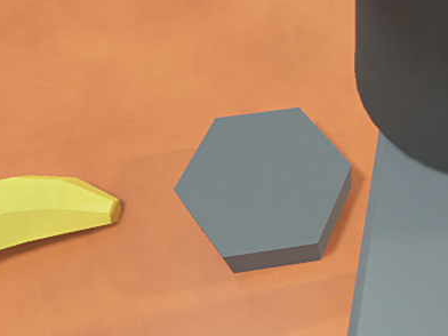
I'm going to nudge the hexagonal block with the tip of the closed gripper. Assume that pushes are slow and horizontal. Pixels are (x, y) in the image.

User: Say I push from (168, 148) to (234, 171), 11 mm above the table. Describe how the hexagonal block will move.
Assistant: It slides along with almost no turn.
